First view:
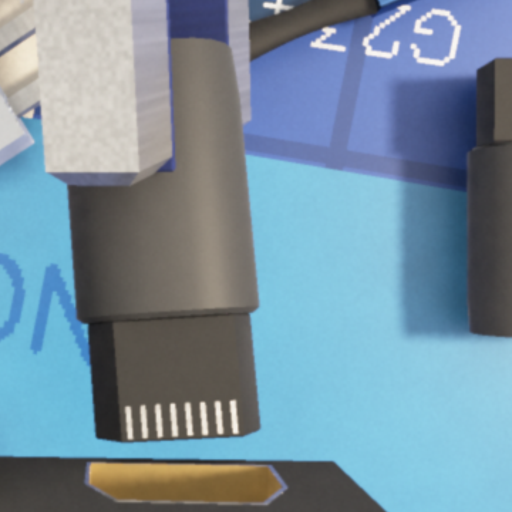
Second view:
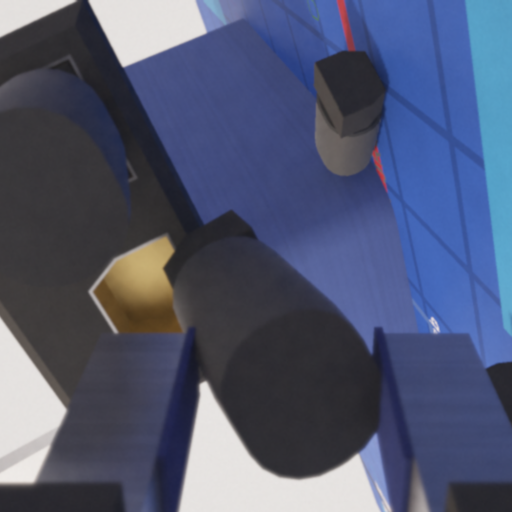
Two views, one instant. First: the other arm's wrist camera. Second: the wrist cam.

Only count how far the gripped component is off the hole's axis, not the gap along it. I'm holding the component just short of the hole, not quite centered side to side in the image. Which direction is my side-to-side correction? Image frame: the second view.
Leftward.
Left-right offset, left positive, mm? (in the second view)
-12.0 mm
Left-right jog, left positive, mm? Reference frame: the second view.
12.0 mm
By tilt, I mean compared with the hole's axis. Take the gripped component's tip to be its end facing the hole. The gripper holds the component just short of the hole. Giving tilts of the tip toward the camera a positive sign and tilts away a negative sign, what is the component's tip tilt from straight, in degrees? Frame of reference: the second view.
-5°
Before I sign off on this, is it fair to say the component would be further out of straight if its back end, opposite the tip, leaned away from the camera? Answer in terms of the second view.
No
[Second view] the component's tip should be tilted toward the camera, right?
yes
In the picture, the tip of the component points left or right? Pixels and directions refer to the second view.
left
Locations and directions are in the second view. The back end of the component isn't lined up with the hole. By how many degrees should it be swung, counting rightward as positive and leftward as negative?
-5°
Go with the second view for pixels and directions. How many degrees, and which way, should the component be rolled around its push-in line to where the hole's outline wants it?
2° clockwise.
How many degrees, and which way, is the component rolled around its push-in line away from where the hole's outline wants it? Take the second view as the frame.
2° counterclockwise.
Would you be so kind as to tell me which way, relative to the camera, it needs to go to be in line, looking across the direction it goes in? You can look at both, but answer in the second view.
Away from the camera
